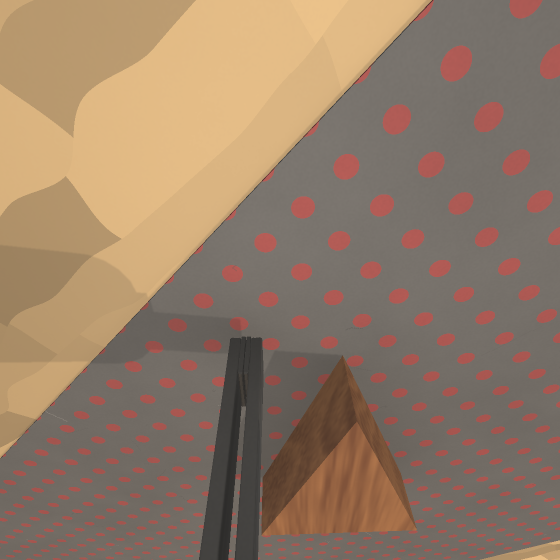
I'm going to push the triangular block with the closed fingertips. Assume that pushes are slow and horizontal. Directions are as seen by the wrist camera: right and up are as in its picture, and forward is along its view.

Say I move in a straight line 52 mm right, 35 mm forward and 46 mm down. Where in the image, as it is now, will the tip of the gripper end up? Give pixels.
[371, 439]

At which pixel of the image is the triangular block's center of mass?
[338, 473]

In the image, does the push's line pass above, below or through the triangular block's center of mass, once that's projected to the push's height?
Above it

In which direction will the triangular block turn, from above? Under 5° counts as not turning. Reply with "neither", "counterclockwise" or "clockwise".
clockwise

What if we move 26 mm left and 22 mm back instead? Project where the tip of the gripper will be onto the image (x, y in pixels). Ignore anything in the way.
[145, 371]
